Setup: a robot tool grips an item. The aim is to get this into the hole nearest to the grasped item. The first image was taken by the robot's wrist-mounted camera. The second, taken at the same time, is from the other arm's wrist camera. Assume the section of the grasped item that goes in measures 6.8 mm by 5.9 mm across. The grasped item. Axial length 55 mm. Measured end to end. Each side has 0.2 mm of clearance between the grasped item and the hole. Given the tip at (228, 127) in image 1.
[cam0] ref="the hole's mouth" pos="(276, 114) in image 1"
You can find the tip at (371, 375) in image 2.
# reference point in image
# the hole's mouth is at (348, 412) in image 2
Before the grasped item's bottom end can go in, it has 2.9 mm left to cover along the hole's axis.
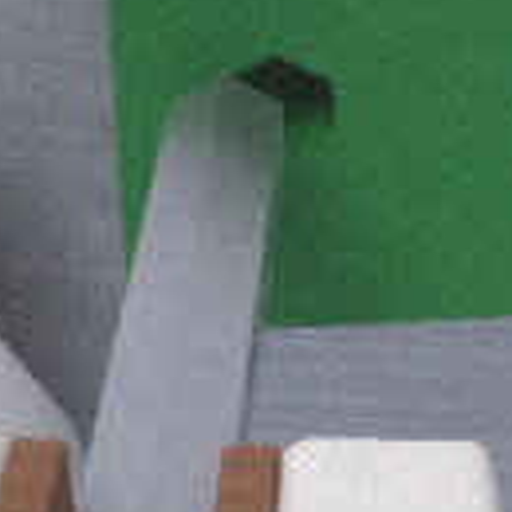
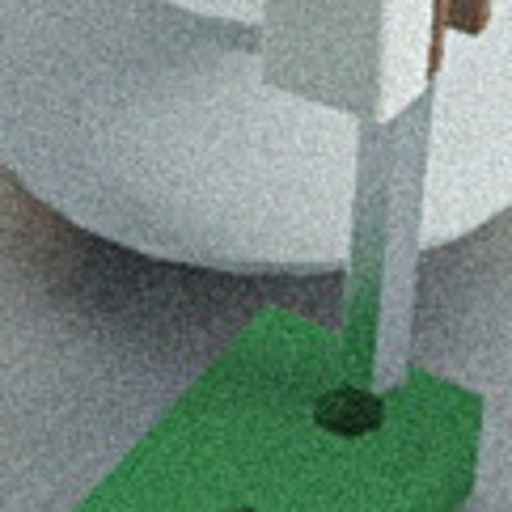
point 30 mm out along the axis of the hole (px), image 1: (297, 428)
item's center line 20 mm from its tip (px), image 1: (190, 340)
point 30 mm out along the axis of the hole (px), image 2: (367, 144)
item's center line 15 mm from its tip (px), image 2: (384, 235)
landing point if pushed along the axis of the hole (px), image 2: (369, 399)
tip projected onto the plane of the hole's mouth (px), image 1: (228, 103)
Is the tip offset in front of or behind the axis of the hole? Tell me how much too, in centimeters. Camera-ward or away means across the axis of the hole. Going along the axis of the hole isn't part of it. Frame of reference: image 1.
0.1 cm in front
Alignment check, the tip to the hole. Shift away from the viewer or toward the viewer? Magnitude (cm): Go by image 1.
0.1 cm away
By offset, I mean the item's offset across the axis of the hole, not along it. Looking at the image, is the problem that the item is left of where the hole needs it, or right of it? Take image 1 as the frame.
It's left of it.
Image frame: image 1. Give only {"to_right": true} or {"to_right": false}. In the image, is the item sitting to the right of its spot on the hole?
{"to_right": false}
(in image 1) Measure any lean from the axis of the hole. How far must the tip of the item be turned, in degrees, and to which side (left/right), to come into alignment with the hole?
5.6 degrees, left
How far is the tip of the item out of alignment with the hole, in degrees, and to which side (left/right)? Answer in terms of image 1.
5.6 degrees, right
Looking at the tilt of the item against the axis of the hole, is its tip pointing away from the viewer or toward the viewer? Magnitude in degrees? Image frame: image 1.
2.0° toward
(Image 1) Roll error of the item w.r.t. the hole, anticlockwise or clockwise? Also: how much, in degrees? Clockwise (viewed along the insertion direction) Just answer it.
0.0°
